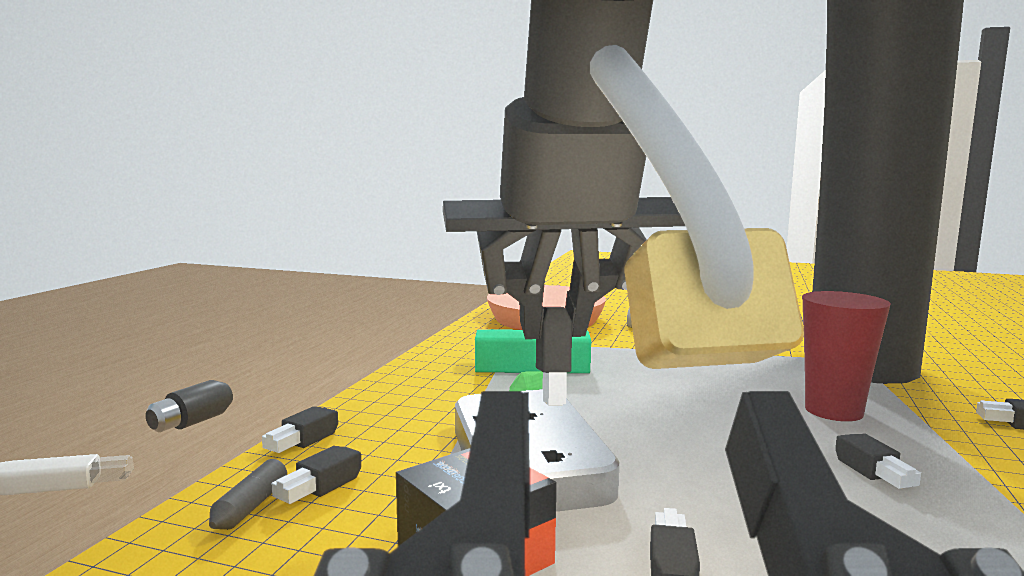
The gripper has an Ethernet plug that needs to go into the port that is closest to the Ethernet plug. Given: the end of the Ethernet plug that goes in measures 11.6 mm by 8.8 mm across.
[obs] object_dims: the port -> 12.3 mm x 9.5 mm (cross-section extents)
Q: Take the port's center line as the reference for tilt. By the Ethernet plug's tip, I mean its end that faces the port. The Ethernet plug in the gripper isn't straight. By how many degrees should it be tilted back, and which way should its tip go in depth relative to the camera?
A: 11°, tip away from the camera
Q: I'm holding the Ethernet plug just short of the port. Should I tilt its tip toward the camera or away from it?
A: Away from the camera.
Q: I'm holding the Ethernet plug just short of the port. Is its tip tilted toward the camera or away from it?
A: Toward the camera.
